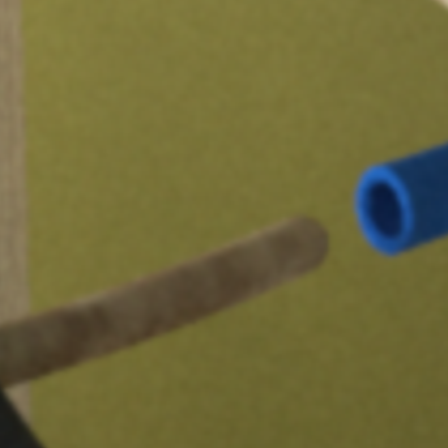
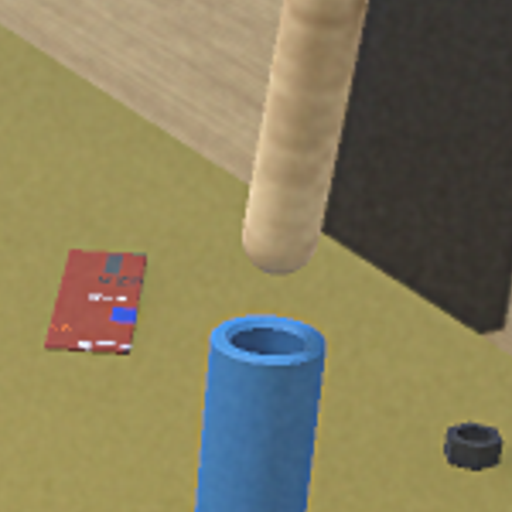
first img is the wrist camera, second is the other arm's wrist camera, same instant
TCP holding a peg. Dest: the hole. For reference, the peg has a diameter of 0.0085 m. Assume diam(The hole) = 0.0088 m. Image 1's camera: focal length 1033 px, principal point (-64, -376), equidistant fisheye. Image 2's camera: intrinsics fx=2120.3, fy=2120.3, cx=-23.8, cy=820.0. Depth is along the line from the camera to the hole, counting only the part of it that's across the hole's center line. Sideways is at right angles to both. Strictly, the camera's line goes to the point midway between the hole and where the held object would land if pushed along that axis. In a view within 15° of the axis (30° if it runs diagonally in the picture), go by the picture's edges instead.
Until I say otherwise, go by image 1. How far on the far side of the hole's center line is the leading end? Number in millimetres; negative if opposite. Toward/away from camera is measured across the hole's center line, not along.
1.6
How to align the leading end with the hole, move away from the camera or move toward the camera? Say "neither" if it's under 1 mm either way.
toward
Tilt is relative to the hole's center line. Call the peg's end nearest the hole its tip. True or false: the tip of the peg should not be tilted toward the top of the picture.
True
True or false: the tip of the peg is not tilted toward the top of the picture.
False
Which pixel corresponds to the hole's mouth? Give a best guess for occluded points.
(381, 211)
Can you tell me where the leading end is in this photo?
(324, 234)
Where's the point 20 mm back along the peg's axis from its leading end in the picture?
(193, 290)
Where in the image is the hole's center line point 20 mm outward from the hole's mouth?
(258, 248)
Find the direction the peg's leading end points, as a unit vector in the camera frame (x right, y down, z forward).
[0.96, -0.17, 0.23]
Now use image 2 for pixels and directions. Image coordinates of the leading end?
(274, 268)
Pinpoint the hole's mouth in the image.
(268, 337)
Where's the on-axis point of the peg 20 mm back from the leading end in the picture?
(306, 102)
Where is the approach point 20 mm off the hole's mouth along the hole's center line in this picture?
(286, 167)
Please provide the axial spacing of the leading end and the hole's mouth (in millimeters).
9.0 mm
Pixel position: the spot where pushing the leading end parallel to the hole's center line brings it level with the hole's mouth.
(266, 343)
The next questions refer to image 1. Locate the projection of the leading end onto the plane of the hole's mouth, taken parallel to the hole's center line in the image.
(376, 217)
